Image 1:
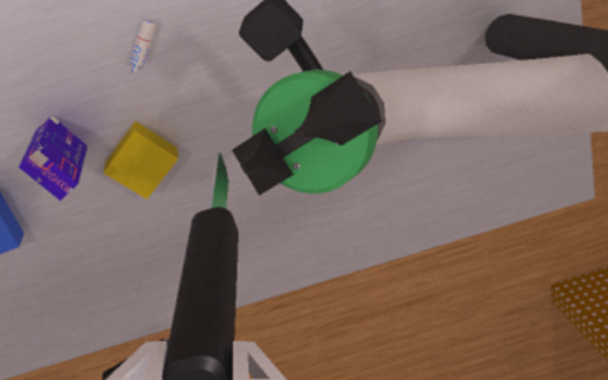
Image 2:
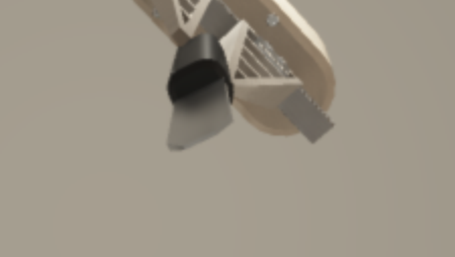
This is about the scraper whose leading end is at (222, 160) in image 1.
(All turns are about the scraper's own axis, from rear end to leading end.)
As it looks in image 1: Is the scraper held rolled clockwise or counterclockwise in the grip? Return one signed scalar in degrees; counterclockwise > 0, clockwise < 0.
18
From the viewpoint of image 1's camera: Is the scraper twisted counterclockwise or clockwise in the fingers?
Counterclockwise
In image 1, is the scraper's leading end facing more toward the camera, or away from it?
Away
